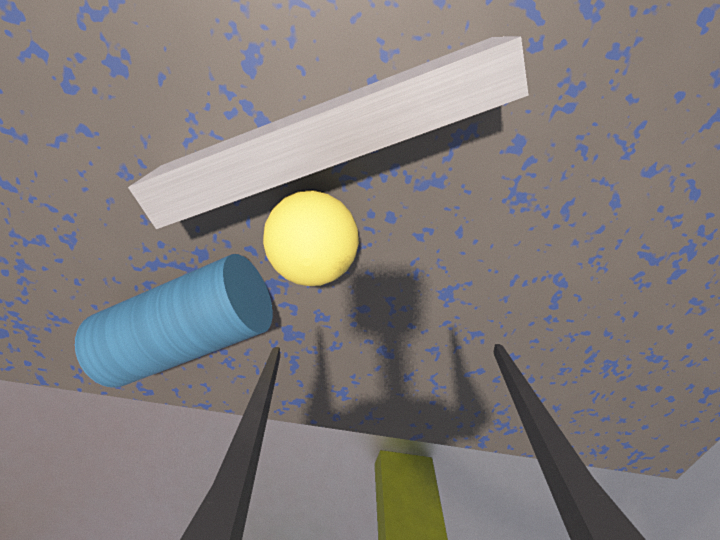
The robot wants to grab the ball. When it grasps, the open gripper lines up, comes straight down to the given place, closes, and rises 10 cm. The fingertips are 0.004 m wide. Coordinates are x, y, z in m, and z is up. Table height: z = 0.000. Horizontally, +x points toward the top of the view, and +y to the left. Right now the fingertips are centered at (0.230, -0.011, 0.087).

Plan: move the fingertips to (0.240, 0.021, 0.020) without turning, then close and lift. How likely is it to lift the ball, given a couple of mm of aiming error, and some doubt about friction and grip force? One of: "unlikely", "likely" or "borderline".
likely

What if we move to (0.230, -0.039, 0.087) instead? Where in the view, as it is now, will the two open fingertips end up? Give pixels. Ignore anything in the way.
(370, 350) and (582, 347)

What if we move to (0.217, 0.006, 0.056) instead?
(254, 323) and (424, 321)

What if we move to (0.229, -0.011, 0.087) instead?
(280, 351) and (493, 348)

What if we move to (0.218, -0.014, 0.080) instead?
(297, 363) and (493, 360)
